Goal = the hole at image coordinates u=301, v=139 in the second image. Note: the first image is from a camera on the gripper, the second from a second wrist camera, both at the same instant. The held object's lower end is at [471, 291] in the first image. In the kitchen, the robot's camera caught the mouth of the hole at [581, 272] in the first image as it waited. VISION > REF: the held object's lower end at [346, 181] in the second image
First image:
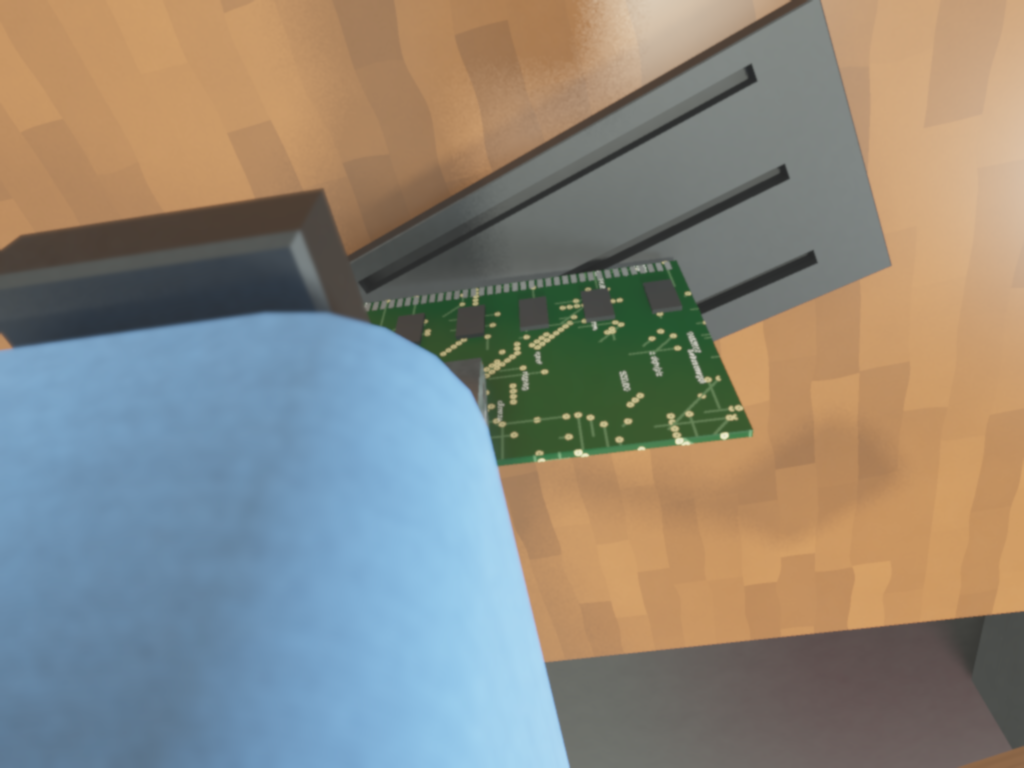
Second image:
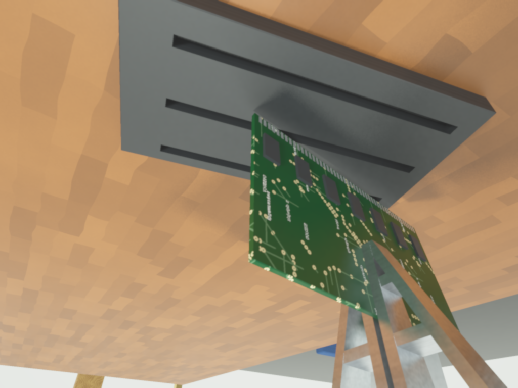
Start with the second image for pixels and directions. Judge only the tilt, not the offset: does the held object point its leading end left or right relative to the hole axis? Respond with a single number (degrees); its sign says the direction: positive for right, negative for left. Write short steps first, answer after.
Leading end at [346, 181]
20 mm back along its center line: [357, 218]
If it were straight, that would be at [354, 221]
The difference has a component of 3.3 px right
At about 2.8 px/mm, that's 3.3 / 2.8 = 1.2 mm
Its back end leans asin(1.2 / 20) = 3° that way, so its leading end points left
=> -3
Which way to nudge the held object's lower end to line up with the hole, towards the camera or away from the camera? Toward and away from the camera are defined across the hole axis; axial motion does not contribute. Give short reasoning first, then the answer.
The second image: leading end at [346, 181], hole at [301, 139]
The first image: leading end at [471, 291], hole at [581, 272]
Let g be the gap along the axis, d the offset away from the second image's camera, and s the offset to the right in the second image
s ≈ 15.1 mm
In the second image it looks 18.7 mm out along the axis: 0.67 g + 0.74 d - 0.07 s = 18.7
In the first image it looks 1.4 mm out along the axis: 0.4 g - 0.54 d + 0.74 s = 1.4
Solving: g = 5.2 mm, d = 22.0 mm
=> towards
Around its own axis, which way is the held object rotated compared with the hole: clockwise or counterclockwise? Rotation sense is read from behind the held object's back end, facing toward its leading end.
clockwise
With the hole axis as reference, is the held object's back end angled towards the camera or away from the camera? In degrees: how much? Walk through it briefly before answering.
Leading end at [346, 181]
20 mm back along its center line: [357, 218]
If it were straight, that would be at [354, 221]
The difference has a component of 3.1 px towards the camera
At about 1.46 px/mm, that's 3.1 / 1.46 = 2.1 mm
Its back end leans asin(2.1 / 20) = 6° that way, so its leading end points away from the camera
=> 6° towards
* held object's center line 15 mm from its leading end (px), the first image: [468, 325]
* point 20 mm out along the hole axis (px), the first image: [584, 309]
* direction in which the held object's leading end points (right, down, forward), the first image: [-0.02, -0.63, 0.78]
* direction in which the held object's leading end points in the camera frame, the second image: [-0.01, -0.71, 0.71]
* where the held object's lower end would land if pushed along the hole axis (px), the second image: [344, 171]
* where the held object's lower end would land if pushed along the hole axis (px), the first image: [473, 282]
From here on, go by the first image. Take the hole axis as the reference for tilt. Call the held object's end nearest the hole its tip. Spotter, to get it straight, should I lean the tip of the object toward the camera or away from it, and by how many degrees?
Away from the camera, 6°
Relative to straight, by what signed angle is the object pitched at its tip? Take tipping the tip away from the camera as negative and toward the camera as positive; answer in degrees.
+6°
